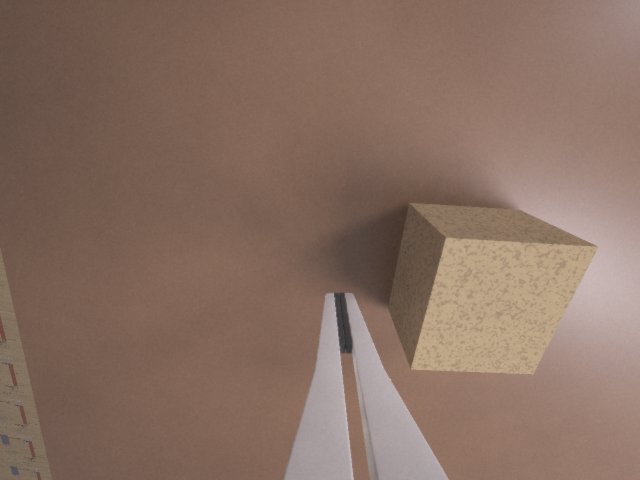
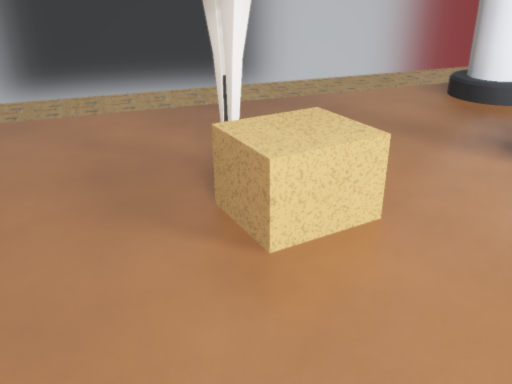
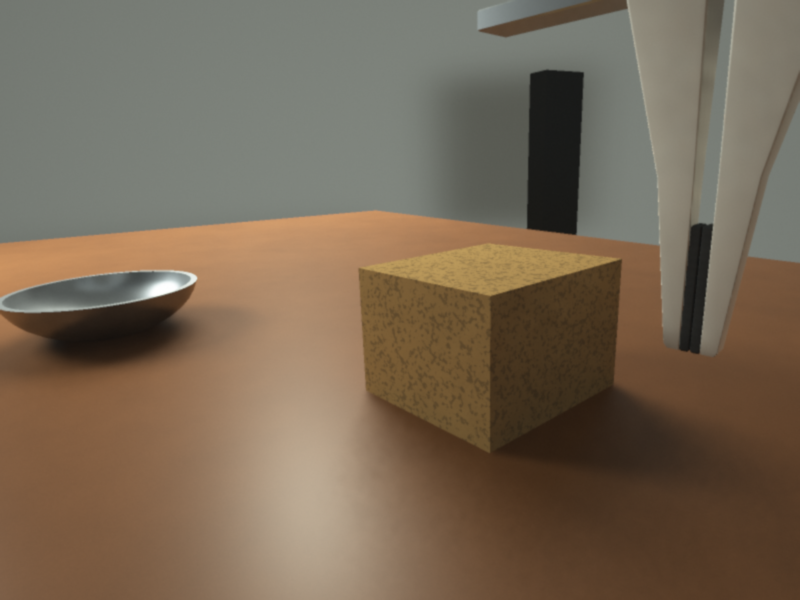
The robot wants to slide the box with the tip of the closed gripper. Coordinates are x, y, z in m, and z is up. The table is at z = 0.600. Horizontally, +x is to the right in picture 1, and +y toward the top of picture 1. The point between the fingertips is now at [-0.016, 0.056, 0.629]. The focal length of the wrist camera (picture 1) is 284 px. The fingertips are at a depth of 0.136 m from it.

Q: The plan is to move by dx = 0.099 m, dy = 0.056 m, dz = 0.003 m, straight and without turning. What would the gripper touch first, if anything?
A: The box

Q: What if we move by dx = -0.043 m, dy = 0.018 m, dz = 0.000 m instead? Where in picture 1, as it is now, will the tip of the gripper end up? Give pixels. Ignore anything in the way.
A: [245, 264]

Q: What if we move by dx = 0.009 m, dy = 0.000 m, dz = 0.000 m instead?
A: [358, 296]

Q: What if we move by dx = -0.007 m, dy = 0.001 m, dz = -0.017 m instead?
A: [323, 276]

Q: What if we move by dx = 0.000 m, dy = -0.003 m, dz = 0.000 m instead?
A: [338, 302]

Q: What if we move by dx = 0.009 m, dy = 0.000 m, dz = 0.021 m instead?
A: [365, 326]
